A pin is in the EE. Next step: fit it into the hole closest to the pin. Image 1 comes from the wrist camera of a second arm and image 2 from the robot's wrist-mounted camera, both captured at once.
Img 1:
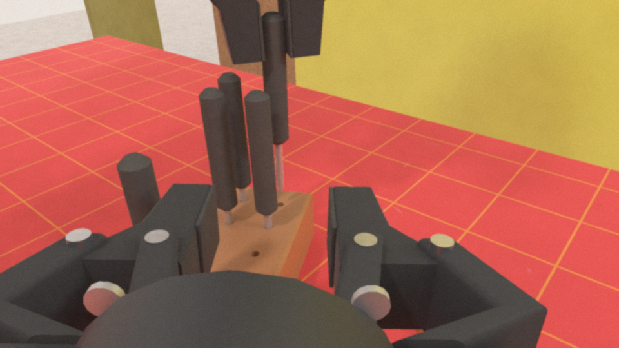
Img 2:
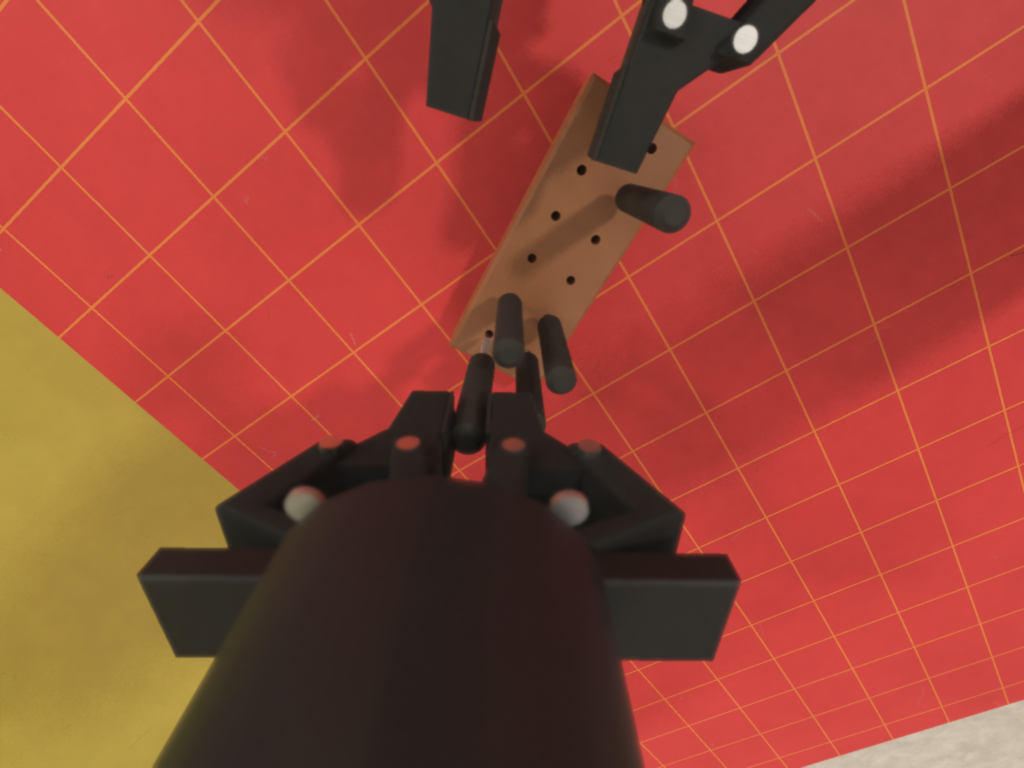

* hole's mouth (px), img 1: (280, 204)
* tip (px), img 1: (280, 193)
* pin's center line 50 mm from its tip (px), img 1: (275, 80)
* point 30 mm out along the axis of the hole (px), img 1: (275, 141)
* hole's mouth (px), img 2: (489, 334)
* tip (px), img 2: (487, 338)
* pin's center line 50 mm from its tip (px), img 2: (475, 397)
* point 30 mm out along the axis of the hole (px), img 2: (485, 365)
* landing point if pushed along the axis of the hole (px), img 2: (487, 333)
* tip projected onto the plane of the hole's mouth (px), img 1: (281, 204)
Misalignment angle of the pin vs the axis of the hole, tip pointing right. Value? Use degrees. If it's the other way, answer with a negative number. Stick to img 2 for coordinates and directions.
1.1
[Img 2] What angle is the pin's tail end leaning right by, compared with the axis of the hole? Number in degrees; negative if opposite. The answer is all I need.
-1.1
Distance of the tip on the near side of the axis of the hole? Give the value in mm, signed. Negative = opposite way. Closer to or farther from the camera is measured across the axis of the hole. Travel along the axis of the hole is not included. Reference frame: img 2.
0
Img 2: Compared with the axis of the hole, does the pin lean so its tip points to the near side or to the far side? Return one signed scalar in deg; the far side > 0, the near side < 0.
1.1
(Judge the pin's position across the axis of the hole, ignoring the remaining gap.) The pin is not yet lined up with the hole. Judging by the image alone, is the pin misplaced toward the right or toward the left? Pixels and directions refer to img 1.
Toward the right
